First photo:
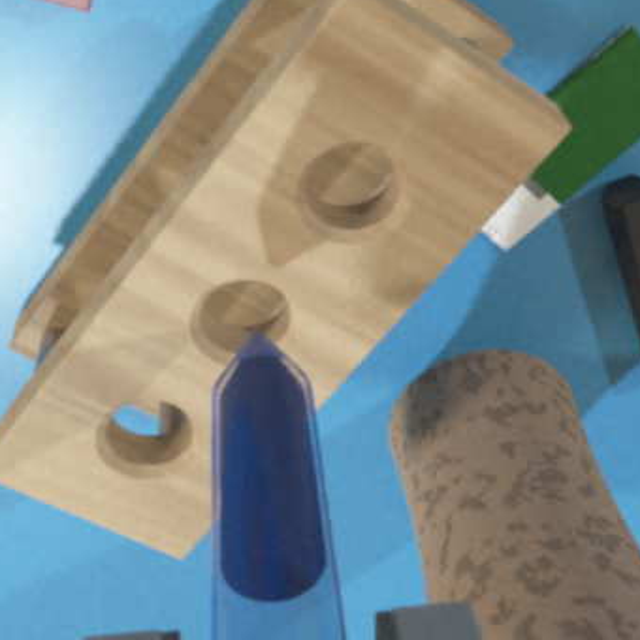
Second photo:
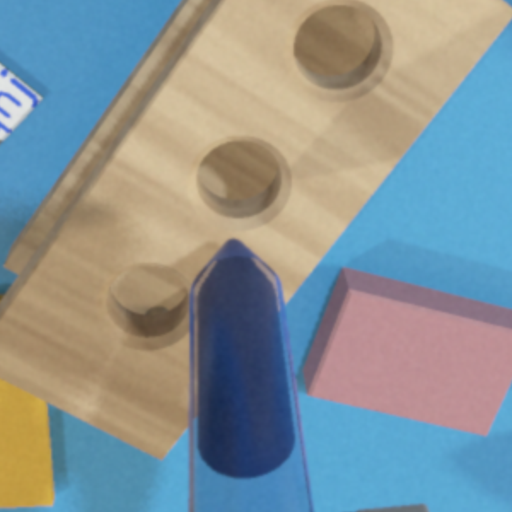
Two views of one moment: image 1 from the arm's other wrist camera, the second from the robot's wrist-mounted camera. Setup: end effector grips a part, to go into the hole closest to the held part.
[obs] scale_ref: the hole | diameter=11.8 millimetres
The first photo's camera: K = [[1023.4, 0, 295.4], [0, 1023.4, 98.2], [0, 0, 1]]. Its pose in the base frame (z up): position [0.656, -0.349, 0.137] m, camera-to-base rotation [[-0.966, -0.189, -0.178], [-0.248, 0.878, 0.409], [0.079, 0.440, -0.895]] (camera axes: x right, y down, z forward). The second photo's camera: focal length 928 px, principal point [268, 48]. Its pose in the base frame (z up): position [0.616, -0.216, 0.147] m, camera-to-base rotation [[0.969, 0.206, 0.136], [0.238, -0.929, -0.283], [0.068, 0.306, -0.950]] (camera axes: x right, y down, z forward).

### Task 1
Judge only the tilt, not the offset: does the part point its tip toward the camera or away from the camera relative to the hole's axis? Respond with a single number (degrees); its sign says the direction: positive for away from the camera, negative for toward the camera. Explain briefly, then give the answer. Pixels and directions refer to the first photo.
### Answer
Tip at [258, 343]
30 mm back along its center line: [272, 542]
If it were straight, that would be at [274, 559]
The difference has a component of 16.9 px toward the camera
At about 7.77 px/mm, that's 16.9 / 7.77 = 2.2 mm
Its tail end leans asin(2.2 / 30) = 4° that way, so its tip points away from the camera
Answer: 4

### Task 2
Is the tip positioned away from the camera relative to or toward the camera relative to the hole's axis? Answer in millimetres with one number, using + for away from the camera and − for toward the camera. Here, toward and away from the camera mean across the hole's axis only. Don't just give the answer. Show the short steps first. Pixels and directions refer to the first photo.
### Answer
The first photo: tip at [258, 343], hole at [246, 324]
The second photo: tip at [233, 247], hole at [239, 184]
Let g be the gap along the axis, d the offset away from the first photo's camera, and s the offset to the right in the first photo
s ≈ 1.4 mm
In the first photo it looks 2.3 mm out along the axis: 0.62 g + 0.78 d - 0.01 s = 2.3
In the second photo it looks 7.9 mm out along the axis: 0.44 g - 0.9 d - 0.02 s = 7.9
Solving: g = 9.2 mm, d = -4.3 mm
Answer: -4.3

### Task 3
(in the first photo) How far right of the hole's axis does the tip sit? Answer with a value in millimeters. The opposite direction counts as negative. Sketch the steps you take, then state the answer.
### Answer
Tip at [258, 343], hole at [246, 324]
Gap along the axis ≈ 9.1 mm
Pushed straight in, it lands at [255, 295]
Its miss has a component of 10.9 px right
Scale that way ≈ 7.96 px/mm
Offset = 10.9 / 7.96 = 1.4 mm
Answer: 1.4
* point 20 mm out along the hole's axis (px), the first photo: [252, 440]
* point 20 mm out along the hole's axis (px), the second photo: [246, 261]
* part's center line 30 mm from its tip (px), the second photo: [245, 423]
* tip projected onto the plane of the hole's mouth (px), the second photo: [231, 213]

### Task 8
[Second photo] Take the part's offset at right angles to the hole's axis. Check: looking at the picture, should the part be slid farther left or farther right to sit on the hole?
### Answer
Farther right

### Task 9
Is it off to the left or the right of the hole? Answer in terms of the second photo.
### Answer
left
